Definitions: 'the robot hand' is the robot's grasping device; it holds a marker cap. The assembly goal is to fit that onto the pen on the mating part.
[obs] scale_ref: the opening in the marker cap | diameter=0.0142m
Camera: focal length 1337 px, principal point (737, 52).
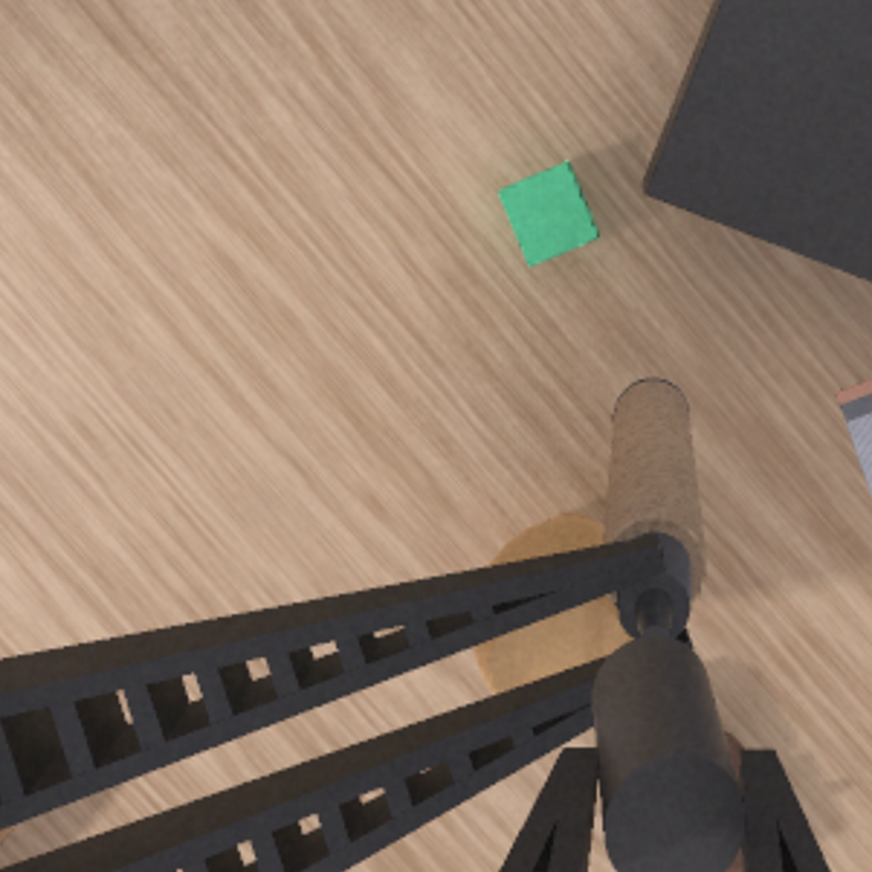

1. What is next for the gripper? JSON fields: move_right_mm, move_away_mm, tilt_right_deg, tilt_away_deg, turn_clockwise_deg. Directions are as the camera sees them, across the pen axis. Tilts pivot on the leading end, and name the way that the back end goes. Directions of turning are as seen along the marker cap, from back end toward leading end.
{"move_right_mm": 0.5, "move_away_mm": 2.7, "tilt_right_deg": -5, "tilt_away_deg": 0, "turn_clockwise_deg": 0}
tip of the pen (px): (654, 638)
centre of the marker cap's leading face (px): (651, 694)
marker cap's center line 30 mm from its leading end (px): (673, 816)
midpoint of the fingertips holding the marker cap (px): (668, 770)
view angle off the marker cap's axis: 25 degrees
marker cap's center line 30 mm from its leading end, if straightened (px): (652, 818)
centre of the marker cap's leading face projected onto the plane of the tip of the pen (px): (650, 621)
